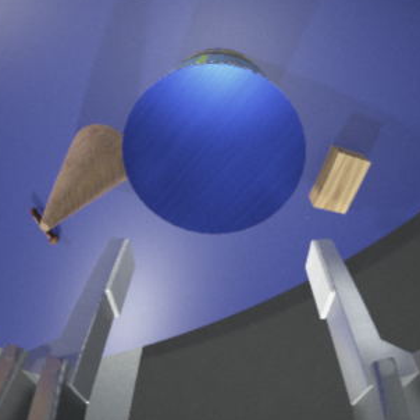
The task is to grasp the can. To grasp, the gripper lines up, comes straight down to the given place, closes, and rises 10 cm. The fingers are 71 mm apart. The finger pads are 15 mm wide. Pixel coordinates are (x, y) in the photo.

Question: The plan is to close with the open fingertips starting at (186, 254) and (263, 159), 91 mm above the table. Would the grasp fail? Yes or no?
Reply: Yes
